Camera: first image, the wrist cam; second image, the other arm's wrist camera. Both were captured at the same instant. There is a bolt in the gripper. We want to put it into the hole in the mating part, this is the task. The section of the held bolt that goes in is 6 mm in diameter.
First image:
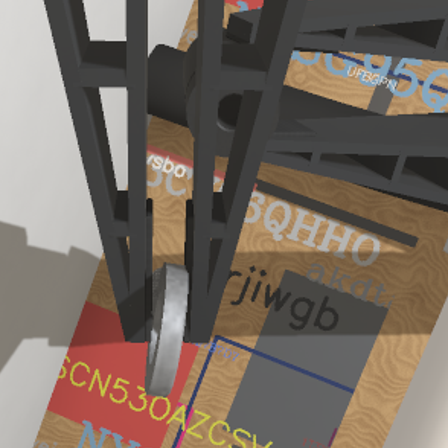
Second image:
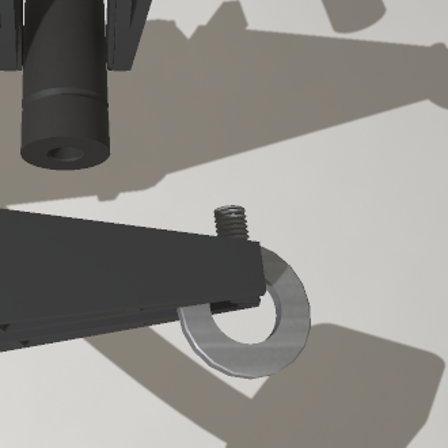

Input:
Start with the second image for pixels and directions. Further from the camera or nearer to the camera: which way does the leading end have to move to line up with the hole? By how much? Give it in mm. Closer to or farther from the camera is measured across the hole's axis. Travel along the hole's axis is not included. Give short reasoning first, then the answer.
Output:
The second image: leading end at [229, 209], hole at [65, 154]
The first image: leading end at [165, 280], hole at [233, 112]
Let g be the gap along the axis, d the offset away from the second image's camera, and s the offset to the right in the second image
s ≈ 29.6 mm
In the second image it looks 10.5 mm out along the axis: 0.93 g + 0.37 d - 0.05 s = 10.5
In the first image it looks -20.4 mm across the axis (right is positive): -0.94 d - 0.33 s = -20.4
Solving: g = 8.4 mm, d = 11.3 mm
=> nearer, 11.3 mm

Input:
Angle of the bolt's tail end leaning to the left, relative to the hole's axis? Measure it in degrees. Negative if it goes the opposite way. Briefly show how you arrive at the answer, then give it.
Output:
Leading end at [229, 209]
20 mm back along its center line: [245, 321]
If it were straight, that would be at [243, 321]
The difference has a component of 1.8 px to the right
At about 5.87 px/mm, that's 1.8 / 5.87 = 0.3 mm
Its tail end leans asin(0.3 / 20) = 1° that way, so its leading end points to the left
=> -1

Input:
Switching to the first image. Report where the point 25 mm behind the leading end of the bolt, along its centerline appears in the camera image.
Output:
[166, 353]

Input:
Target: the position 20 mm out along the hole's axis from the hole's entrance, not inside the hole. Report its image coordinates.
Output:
[242, 148]

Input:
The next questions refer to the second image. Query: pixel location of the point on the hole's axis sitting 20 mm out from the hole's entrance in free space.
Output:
[66, 263]

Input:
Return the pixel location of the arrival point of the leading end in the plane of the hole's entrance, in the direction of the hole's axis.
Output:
[223, 168]

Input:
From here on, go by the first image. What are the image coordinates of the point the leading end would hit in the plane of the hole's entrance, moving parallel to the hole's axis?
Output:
[164, 260]
